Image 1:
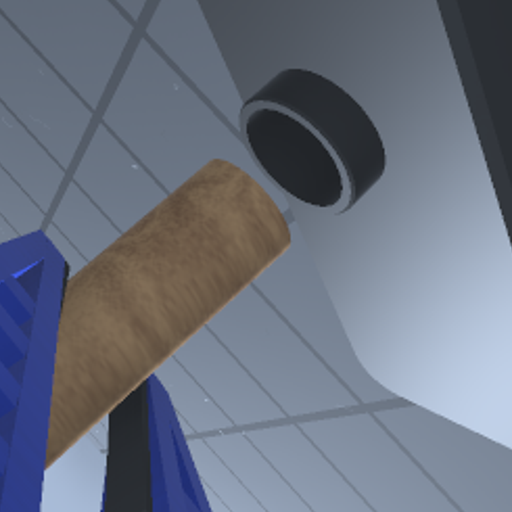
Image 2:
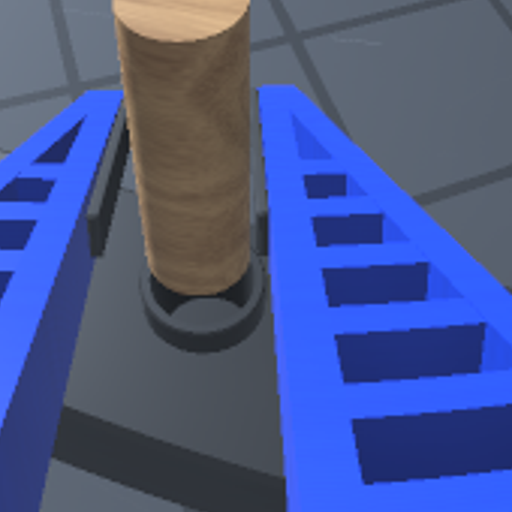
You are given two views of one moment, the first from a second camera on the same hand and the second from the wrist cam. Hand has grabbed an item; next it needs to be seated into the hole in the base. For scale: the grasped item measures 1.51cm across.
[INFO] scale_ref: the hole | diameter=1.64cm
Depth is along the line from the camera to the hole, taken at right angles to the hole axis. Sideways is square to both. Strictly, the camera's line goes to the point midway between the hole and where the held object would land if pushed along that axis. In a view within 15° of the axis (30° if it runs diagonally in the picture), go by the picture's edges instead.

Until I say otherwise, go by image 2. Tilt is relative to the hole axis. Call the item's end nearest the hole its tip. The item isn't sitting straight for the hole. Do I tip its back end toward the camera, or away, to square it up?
Toward
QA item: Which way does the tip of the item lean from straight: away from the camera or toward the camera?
The tip leans 4° toward the camera.
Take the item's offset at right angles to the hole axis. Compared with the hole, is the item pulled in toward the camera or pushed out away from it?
Pulled in
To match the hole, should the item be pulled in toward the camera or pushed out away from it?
Pushed out
